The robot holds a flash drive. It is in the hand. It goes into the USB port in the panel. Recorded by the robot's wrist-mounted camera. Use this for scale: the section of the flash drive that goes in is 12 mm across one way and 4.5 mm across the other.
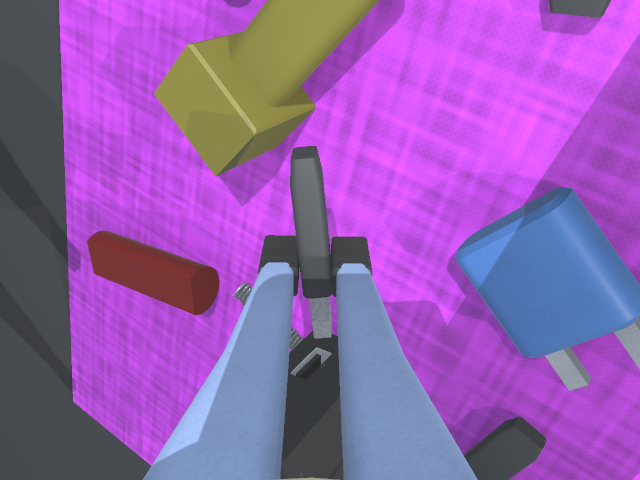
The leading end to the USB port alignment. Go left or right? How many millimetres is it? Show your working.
Leading end at (322, 326), USB port at (311, 363)
Gap along the axis ≈ 7.8 mm
Pushed straight in, it lands at (323, 350)
Its miss has a component of 12.0 px right
Scale that way ≈ 3.81 px/mm
Offset = 12.0 / 3.81 = 3.1 mm
Final answer: Left, 3.1 mm
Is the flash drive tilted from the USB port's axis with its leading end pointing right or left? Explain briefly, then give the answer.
Leading end at (322, 326)
30 mm back along its center line: (311, 218)
If it were straight, that would be at (321, 223)
The difference has a component of 10.0 px left
At about 4.17 px/mm, that's 10.0 / 4.17 = 2.4 mm
Its rear end leans asin(2.4 / 30) = 5° that way, so its leading end points right
Final answer: Right
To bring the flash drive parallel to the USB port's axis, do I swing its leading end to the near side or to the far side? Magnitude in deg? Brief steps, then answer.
If it were straight, the flash drive would be seen about 54° from end-on
It's seen about 60° from end-on
Its rear end leans 60 - 54 = 6° to the far side, so its leading end points to the near side
Final answer: Far side, 6 deg
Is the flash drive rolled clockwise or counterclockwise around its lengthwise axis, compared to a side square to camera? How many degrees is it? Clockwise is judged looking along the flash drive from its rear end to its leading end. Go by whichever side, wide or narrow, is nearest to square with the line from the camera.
Clockwise, 3 deg
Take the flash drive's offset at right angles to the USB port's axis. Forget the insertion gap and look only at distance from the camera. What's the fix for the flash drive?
Move it toward the camera.
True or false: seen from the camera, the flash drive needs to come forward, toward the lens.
True
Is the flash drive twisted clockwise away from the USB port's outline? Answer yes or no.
No
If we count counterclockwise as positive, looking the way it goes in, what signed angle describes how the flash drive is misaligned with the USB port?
33°
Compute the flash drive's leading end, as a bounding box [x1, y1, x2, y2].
[313, 314, 331, 339]
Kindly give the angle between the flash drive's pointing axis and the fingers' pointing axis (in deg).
93 deg
